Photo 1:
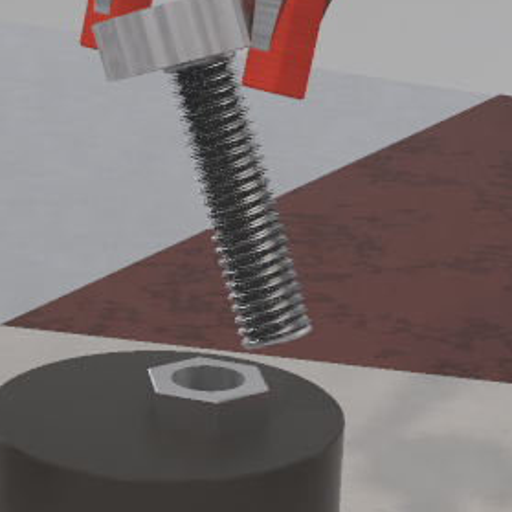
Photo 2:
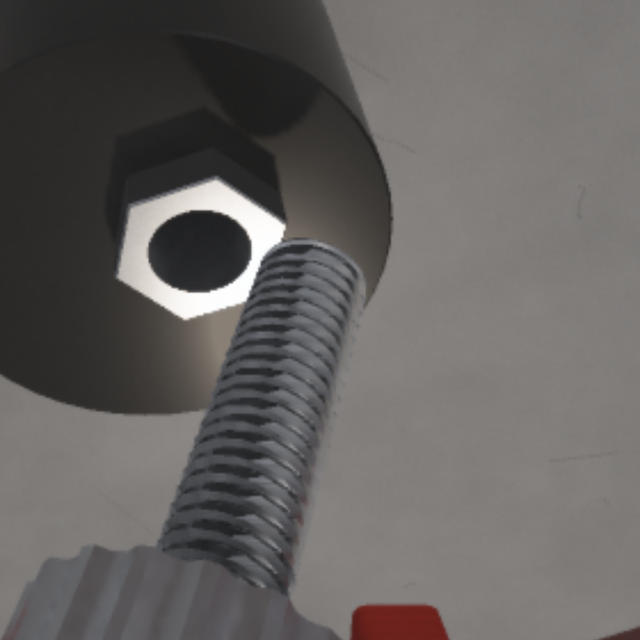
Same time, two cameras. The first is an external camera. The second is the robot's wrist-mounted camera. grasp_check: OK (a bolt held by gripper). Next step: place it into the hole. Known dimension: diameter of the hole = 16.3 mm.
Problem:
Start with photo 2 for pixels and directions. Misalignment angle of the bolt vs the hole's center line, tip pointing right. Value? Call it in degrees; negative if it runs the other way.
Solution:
20

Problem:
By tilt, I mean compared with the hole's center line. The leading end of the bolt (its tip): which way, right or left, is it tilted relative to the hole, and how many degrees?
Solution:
Right, 20°

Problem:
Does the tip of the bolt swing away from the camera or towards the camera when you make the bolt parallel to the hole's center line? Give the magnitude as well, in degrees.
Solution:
1° away

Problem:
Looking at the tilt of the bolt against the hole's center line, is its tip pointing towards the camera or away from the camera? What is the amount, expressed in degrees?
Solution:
1° towards

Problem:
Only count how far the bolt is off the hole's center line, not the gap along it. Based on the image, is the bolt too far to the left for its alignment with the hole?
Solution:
No

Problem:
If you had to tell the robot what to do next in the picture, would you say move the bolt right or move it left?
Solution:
I'd say move it left.

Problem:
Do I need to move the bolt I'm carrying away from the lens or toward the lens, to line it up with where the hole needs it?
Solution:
I need to move it away from the lens.

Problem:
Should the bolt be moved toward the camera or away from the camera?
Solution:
away from the camera
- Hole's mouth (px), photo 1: x=208, y=378
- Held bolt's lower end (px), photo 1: x=277, y=338
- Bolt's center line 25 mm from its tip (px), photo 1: x=245, y=225
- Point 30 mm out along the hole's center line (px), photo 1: x=212, y=246
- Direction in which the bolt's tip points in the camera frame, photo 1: [0.24, 0.94, 0.25]
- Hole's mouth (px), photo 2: x=199, y=252
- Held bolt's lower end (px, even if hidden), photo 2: x=312, y=277
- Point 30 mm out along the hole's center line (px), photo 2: x=215, y=393
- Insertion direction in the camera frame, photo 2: [0.01, -0.52, 0.86]
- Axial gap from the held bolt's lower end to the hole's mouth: 12 mm
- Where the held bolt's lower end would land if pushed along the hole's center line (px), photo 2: x=300, y=226
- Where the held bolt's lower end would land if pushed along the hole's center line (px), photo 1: x=275, y=391
